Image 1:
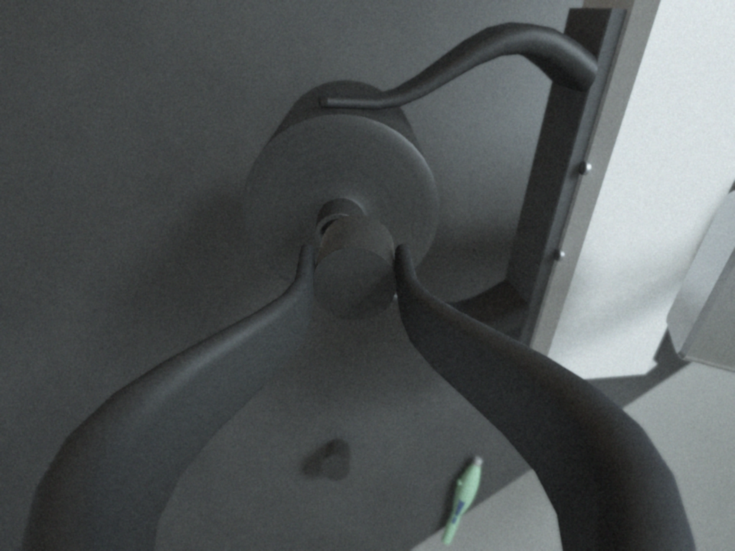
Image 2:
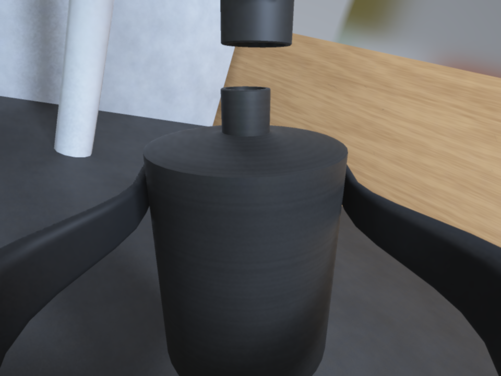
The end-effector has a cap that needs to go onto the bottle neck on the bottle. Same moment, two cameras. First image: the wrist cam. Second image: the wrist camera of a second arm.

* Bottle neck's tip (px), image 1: (339, 238)
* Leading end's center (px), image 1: (357, 247)
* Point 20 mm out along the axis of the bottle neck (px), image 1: (337, 270)
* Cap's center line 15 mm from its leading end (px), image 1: (355, 273)
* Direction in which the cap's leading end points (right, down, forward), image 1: [0.02, -0.48, 0.88]
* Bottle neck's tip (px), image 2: (245, 88)
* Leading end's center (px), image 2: (256, 45)
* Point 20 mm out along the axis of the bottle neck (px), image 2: (245, 15)
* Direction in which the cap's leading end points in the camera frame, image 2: [-0.02, 0.94, 0.34]
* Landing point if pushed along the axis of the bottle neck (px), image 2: (255, 89)
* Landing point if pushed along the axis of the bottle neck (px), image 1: (357, 230)
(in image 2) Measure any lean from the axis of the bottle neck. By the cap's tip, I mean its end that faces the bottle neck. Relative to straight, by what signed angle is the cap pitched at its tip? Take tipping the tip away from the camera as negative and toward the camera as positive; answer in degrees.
+2°
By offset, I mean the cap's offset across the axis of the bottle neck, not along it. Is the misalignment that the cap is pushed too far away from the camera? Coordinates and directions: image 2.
No
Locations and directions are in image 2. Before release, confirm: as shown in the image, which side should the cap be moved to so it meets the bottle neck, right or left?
Left
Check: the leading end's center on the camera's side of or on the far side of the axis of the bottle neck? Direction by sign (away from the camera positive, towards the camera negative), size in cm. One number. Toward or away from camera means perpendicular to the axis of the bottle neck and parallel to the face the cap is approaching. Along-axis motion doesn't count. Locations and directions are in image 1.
-0.29
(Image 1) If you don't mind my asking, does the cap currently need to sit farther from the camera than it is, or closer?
farther
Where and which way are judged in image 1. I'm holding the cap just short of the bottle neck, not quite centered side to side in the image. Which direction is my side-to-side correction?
Leftward.
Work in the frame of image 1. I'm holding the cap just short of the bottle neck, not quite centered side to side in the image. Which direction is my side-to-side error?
Rightward.
